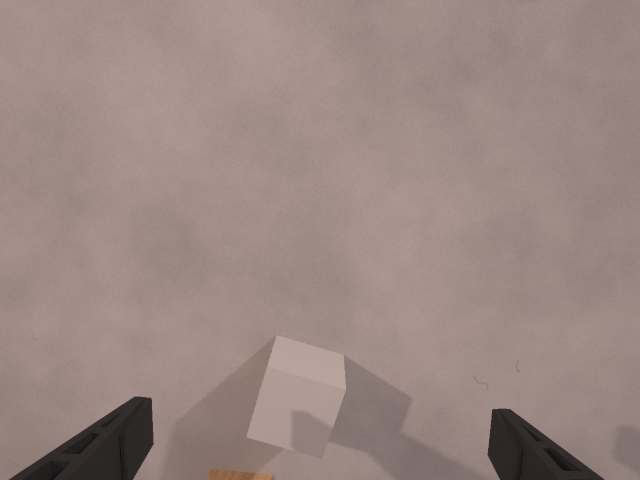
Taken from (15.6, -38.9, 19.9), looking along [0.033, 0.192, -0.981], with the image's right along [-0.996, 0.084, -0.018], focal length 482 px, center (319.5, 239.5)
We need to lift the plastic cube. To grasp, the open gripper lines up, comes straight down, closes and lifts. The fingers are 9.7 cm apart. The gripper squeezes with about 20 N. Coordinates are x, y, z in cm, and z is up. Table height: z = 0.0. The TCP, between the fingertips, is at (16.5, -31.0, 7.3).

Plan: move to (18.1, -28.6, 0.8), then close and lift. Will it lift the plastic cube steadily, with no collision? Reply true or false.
true

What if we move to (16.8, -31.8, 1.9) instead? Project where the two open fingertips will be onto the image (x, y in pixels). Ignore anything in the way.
(189, 325) and (434, 333)

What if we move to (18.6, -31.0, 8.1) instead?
(64, 442) and (418, 454)

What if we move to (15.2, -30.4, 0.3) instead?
(241, 340) and (465, 347)

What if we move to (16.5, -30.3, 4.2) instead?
(187, 387) and (460, 396)
